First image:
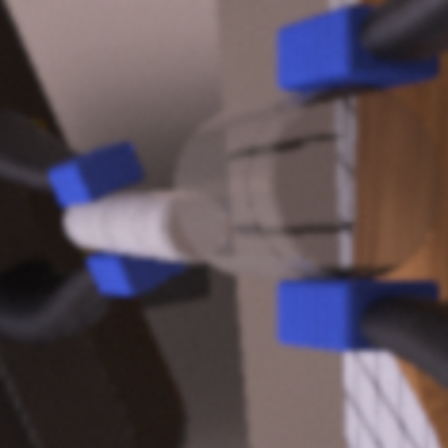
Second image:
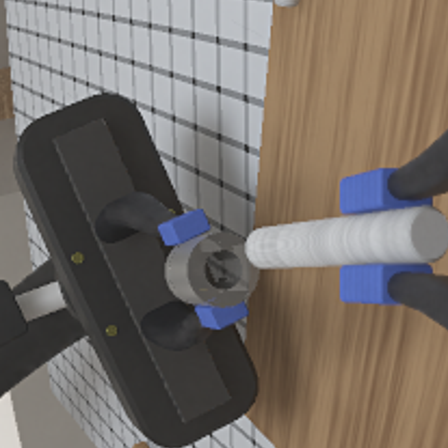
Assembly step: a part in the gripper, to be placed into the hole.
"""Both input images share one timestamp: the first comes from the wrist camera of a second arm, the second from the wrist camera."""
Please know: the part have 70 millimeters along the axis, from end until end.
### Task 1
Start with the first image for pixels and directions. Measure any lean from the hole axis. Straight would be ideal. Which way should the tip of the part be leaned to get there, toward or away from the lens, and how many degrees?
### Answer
Away from the lens, 5°
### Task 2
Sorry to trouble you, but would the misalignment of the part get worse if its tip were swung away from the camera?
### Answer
No
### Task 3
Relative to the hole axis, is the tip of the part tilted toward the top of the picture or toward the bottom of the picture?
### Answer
down
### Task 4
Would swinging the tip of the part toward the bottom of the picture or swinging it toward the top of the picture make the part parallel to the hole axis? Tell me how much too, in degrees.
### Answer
up, 2 degrees
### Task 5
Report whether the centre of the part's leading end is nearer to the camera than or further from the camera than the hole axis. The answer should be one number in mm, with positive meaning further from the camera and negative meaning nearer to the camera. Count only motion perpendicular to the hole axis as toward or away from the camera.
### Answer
3.3
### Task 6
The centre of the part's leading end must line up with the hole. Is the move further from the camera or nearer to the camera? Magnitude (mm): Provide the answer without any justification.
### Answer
nearer, 3.3 mm
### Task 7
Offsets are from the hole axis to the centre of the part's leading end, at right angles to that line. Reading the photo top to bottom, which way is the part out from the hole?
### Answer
Toward the bottom
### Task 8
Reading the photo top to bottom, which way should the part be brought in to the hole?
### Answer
Toward the top
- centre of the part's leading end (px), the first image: [196, 227]
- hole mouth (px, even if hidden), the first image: [253, 191]
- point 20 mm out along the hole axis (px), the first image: [194, 197]
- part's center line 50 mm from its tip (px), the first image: [115, 222]
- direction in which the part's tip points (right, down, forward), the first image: [0.34, 0.04, -0.94]
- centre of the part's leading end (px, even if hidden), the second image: [263, 248]
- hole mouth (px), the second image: [223, 269]
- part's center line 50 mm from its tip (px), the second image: [370, 239]
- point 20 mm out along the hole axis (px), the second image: [245, 269]
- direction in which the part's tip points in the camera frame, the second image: [-0.48, -0.01, 0.88]
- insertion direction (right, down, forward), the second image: [-0.39, -0.01, 0.92]
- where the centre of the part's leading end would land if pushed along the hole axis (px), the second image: [229, 251]
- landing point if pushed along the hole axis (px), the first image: [280, 223]
